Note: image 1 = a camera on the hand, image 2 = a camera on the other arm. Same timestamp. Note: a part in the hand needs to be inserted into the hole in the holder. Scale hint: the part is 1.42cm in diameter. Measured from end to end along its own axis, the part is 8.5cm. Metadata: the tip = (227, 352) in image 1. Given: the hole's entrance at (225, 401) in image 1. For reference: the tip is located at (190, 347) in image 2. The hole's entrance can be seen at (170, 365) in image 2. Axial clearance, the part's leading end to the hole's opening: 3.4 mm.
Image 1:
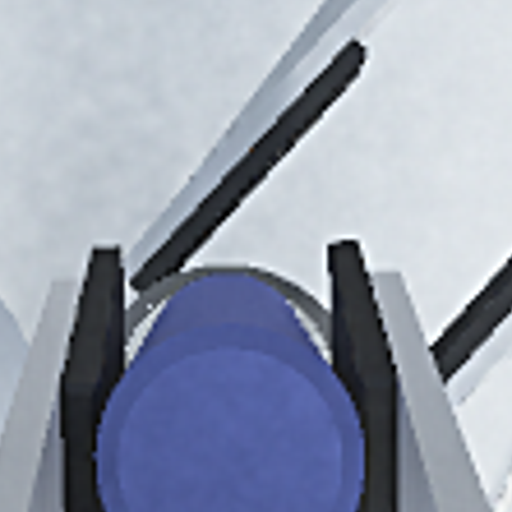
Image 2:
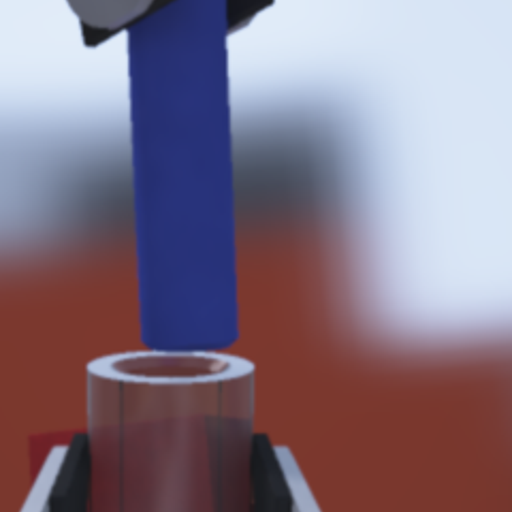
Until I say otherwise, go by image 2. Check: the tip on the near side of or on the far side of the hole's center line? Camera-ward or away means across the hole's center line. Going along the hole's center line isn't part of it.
Near side

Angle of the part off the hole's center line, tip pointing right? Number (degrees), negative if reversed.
3

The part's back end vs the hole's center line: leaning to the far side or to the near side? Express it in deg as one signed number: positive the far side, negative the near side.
3

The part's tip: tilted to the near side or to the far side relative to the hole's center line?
Near side

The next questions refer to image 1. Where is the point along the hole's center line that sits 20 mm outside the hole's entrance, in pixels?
(225, 407)

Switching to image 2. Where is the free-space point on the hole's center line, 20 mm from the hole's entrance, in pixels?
(170, 232)

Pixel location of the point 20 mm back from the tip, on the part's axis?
(184, 209)

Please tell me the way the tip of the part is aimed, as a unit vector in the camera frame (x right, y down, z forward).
[0.04, 0.99, 0.10]

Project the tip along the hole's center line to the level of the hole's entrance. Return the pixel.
(190, 370)

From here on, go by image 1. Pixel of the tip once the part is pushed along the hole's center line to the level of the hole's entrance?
(227, 352)
